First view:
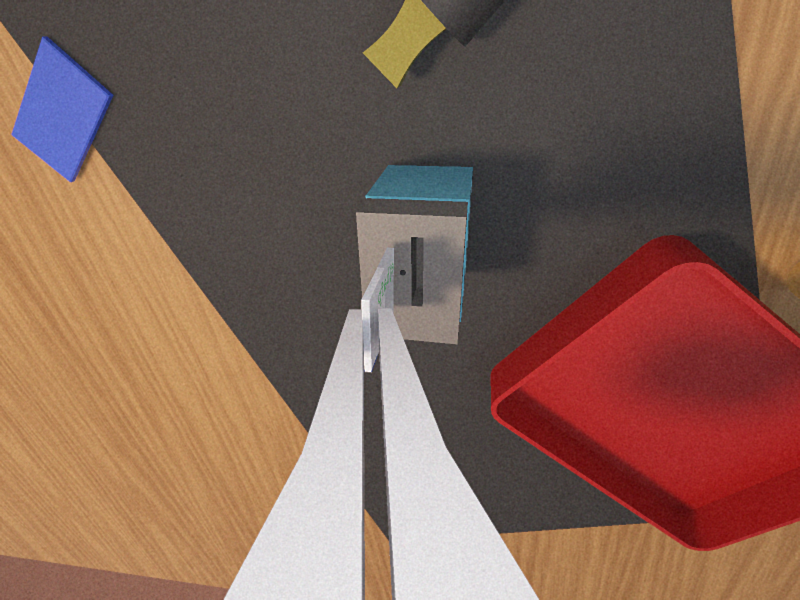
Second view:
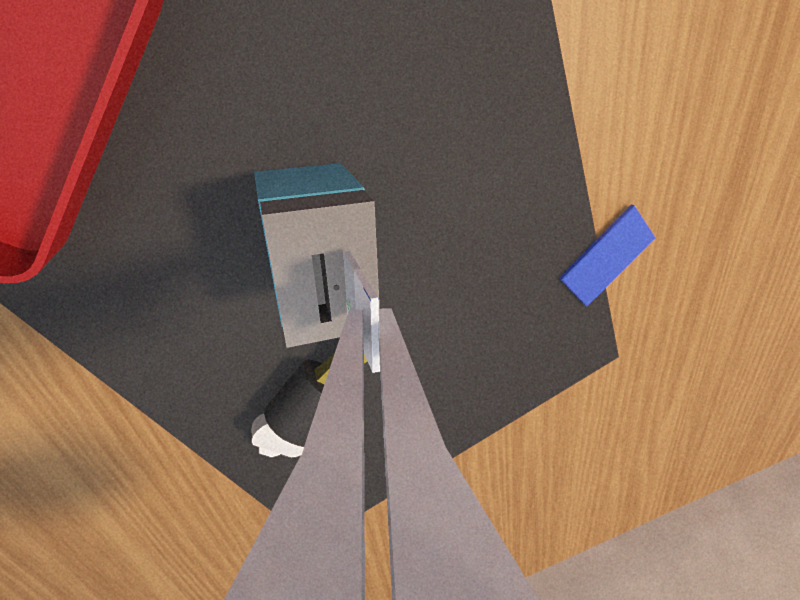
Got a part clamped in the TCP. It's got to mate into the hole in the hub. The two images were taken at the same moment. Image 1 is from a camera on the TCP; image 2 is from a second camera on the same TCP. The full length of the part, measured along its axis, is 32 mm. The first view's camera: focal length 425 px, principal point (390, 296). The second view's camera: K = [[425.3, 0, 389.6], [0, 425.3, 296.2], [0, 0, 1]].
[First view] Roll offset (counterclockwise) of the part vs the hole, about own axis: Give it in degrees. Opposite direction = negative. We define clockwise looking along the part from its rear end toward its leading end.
-2
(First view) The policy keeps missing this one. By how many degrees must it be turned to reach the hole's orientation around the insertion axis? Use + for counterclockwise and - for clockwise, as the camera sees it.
2°
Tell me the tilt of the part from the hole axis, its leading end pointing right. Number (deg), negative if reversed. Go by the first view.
+1
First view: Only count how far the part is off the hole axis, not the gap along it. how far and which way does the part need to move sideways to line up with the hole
7.5 mm right
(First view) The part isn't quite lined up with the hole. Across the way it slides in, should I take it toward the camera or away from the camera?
toward
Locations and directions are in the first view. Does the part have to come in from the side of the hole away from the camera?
Yes
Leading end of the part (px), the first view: (390, 280)
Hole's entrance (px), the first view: (417, 273)
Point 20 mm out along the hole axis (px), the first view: (407, 305)
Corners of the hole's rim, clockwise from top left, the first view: (411, 236), (423, 237), (422, 306), (411, 305)
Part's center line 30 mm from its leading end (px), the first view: (368, 334)
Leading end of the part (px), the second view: (348, 284)
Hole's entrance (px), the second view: (322, 289)
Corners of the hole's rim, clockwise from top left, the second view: (311, 255), (323, 253), (331, 321), (320, 323)
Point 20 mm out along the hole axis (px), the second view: (333, 320)
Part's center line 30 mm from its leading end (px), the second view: (373, 333)
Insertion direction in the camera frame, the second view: [-0.30, -0.47, 0.83]
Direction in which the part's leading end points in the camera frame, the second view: [-0.31, -0.47, 0.83]
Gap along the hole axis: 2.8 mm
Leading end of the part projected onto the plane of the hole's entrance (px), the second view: (346, 280)
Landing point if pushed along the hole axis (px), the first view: (392, 276)
